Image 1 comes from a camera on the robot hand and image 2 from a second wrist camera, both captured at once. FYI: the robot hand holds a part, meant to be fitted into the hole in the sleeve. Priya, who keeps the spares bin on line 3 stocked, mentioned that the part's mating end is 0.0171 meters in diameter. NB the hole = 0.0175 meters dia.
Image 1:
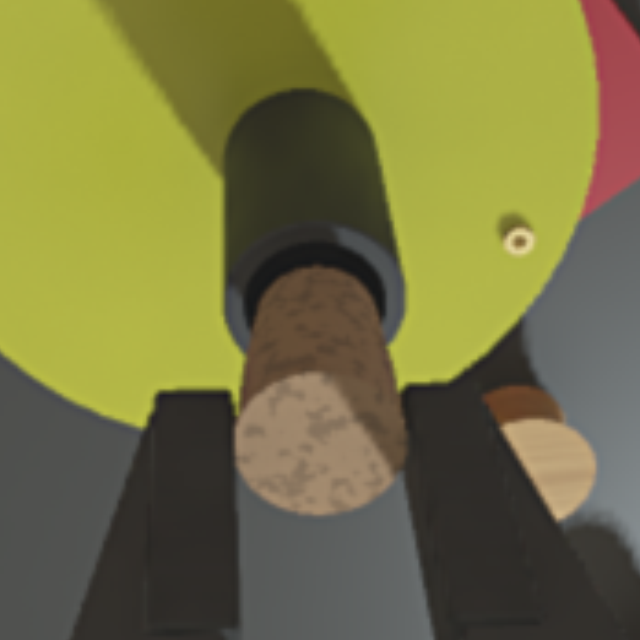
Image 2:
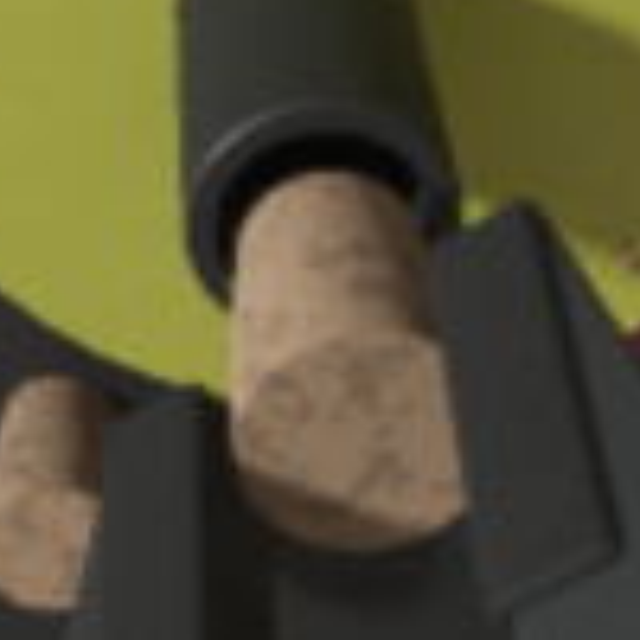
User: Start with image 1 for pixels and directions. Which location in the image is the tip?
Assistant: (316, 319)
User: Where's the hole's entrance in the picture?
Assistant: (314, 305)
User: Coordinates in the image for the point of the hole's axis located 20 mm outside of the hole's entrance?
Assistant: (323, 397)
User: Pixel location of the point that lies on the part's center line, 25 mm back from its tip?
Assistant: (319, 440)
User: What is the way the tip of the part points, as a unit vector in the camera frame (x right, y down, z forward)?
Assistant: [0.04, -0.57, 0.82]
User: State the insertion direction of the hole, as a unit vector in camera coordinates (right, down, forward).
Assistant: [0.00, -0.57, 0.82]
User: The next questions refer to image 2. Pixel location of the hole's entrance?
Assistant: (324, 228)
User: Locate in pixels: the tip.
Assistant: (327, 251)
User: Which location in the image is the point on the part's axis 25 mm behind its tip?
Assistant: (365, 435)
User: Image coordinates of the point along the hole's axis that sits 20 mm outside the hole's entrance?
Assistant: (344, 371)
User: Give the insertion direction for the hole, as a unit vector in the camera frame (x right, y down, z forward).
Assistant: [-0.03, -0.56, 0.82]
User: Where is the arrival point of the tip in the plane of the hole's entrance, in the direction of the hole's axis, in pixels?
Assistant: (324, 228)
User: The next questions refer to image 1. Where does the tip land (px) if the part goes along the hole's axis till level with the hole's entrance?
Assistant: (315, 305)
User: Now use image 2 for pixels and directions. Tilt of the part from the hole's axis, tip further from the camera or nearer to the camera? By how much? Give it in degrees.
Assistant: further, 1 degree
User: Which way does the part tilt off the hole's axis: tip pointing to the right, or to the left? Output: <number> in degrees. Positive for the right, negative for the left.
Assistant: -2
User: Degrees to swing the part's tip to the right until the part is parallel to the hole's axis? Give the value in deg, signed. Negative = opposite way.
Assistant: 2
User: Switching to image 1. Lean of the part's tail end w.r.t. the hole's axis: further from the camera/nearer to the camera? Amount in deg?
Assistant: 0 degrees
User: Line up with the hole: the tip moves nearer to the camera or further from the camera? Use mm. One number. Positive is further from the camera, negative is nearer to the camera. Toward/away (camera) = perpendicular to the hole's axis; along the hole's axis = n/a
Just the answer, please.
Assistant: 0.1
